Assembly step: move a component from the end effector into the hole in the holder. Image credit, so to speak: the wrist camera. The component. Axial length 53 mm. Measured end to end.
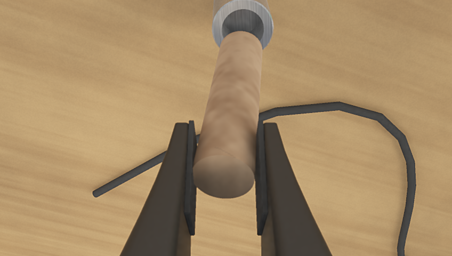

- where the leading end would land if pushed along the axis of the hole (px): [239, 38]
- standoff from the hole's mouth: 10 mm
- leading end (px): [241, 50]
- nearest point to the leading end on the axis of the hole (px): [244, 41]
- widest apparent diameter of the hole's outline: 42 px
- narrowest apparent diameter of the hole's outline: 40 px
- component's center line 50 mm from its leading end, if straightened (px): [249, 151]
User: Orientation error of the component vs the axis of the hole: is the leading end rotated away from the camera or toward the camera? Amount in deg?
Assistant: toward, 4.6°
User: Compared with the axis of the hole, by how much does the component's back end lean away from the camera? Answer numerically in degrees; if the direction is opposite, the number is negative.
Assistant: 4.6
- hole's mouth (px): [242, 30]
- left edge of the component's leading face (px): [219, 51]
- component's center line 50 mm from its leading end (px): [224, 166]
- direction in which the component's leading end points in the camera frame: [0.10, -0.64, 0.76]
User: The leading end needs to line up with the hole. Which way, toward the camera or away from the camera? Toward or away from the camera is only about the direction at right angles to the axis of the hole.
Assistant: toward
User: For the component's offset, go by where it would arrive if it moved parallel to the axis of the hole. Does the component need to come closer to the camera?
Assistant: Yes.
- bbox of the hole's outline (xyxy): [221, 9, 263, 49]
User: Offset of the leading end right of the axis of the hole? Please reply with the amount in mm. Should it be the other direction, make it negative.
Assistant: -1
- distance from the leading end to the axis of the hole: 3 mm
